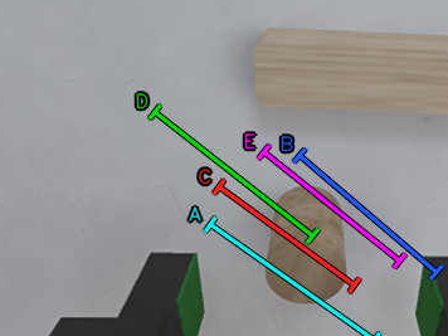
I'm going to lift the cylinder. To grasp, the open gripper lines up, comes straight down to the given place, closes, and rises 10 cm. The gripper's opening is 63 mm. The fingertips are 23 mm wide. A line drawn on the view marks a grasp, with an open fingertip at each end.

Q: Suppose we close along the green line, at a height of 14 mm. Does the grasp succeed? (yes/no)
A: no
